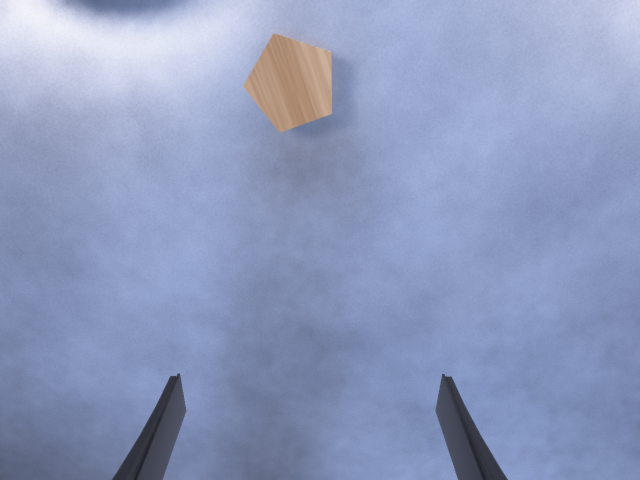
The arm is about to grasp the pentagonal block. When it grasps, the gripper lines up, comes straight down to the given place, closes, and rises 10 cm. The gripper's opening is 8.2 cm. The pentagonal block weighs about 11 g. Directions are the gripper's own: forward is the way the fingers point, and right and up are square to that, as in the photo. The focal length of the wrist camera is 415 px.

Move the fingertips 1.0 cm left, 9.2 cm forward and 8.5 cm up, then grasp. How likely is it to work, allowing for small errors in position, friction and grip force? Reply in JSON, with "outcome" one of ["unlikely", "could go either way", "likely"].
{"outcome": "likely"}

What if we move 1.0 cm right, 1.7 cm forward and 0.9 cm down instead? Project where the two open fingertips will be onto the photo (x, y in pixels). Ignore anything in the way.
(227, 374) and (449, 375)

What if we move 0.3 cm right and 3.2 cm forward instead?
(215, 330) and (425, 331)

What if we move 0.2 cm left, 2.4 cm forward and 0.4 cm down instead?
(197, 353) and (414, 353)

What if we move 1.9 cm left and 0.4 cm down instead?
(124, 400) and (378, 400)

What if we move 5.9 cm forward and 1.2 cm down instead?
(223, 314) and (400, 314)

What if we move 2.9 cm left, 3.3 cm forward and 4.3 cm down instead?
(151, 406) and (339, 406)

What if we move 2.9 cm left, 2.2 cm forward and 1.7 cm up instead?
(110, 309) and (346, 310)
